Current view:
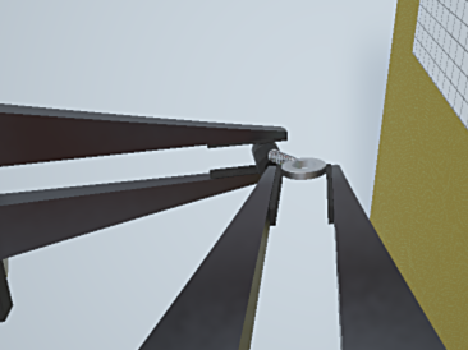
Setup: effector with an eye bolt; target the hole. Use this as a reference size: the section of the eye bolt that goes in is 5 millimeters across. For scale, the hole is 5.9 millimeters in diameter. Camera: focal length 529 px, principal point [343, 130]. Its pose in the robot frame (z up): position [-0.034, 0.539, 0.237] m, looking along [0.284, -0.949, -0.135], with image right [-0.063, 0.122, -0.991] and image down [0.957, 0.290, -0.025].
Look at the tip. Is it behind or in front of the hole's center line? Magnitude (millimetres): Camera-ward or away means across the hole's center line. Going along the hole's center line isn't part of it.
in front, 7.3 mm
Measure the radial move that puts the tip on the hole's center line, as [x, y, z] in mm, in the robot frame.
[7.7, -0.1, -0.5]
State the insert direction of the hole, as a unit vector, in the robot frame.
[0.00, -0.99, 0.15]
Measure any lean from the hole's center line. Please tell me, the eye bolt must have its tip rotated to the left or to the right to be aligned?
To the right.
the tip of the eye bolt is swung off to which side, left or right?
left
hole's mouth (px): [271, 167]
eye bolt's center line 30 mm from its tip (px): [316, 173]
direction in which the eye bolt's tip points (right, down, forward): [-0.62, -0.19, 0.76]
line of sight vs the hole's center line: 23 degrees
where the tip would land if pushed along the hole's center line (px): [271, 149]
